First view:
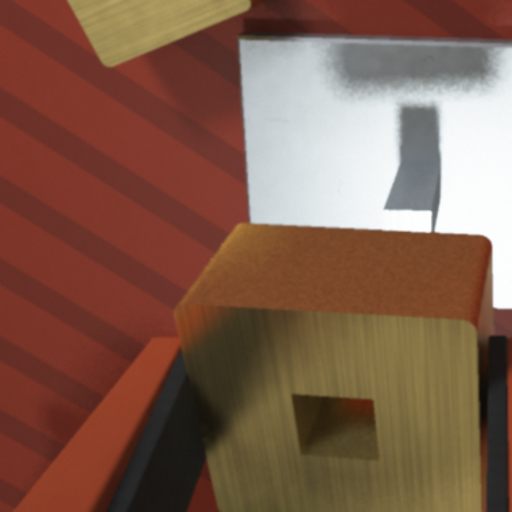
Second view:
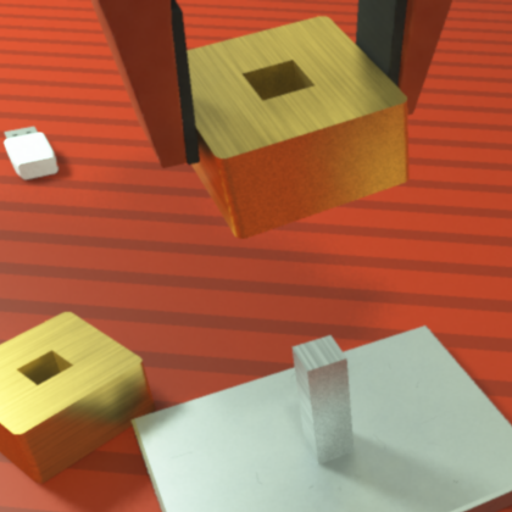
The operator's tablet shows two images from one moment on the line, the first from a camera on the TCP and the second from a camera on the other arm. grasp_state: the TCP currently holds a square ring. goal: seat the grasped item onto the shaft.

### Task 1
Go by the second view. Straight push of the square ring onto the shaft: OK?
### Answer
Not yet. Swing the square ring's tail end 2° right and 11° to the far side, pivoting on its leading end. Move the square ring 1.4 mm right and 4.6 mm to the near side. Then slide it straight on.
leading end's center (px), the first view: (371, 332)
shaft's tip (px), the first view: (406, 233)
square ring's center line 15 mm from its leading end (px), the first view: (341, 413)
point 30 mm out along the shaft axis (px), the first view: (385, 310)
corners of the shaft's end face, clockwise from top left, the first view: (382, 210), (430, 211), (430, 255), (382, 254)
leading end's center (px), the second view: (291, 159)
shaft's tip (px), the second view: (319, 352)
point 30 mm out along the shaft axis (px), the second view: (307, 237)
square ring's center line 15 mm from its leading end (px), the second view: (280, 90)
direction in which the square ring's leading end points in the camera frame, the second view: [-0.02, 0.66, 0.75]
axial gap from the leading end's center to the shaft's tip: 44.7 mm
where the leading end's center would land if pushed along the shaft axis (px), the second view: (311, 340)
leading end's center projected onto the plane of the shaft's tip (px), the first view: (406, 210)
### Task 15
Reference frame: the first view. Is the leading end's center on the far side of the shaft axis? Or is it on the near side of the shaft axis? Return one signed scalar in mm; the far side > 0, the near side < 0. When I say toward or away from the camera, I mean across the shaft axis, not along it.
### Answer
-4.7
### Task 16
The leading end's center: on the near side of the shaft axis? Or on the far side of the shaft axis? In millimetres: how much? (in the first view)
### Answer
near side, 4.7 mm
